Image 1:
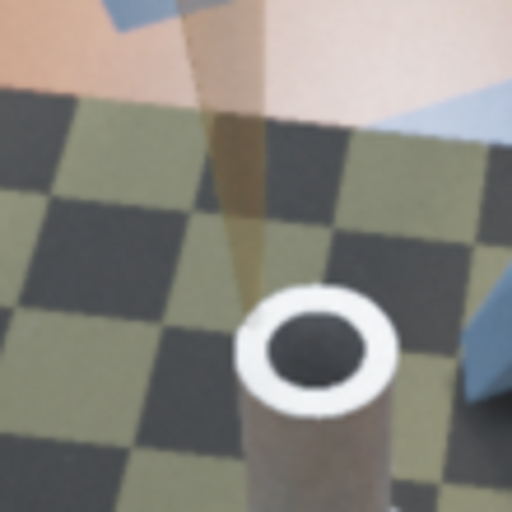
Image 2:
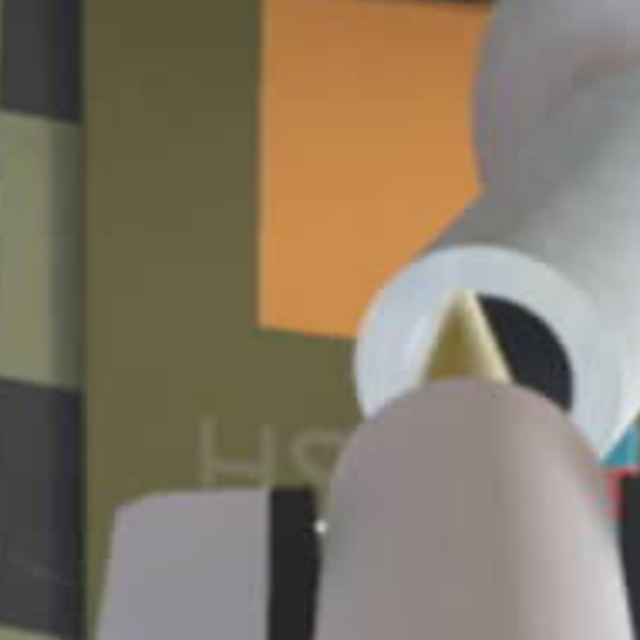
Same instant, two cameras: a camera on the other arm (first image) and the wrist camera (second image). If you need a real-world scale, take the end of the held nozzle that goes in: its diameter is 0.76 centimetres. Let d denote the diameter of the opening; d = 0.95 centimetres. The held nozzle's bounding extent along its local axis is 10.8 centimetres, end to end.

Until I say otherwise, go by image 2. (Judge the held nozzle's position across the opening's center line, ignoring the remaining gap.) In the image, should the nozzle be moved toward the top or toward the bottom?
Bottom
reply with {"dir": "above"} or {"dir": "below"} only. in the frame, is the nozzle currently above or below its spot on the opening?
{"dir": "above"}
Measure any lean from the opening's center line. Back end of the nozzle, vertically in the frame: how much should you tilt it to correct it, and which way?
4°, down
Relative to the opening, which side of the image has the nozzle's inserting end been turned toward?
Left
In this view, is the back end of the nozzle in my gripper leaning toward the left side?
No
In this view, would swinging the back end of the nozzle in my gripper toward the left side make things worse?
No
